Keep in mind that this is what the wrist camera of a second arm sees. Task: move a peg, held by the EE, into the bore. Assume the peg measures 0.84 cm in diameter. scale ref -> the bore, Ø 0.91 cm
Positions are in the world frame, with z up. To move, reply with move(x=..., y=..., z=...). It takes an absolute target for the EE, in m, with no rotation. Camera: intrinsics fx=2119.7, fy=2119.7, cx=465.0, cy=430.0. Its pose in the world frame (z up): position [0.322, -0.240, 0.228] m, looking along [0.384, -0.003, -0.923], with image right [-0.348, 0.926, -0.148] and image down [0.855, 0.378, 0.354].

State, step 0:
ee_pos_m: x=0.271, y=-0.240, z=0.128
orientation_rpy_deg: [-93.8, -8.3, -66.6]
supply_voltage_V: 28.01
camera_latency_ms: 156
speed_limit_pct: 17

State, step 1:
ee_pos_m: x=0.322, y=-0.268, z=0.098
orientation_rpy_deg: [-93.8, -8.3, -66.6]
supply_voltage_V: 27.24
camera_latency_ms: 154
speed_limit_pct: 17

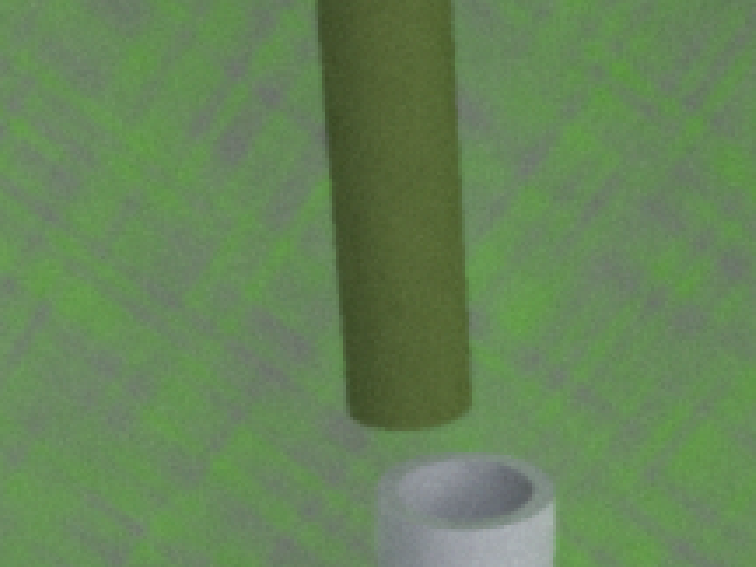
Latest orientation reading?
[-93.8, -8.3, -66.6]
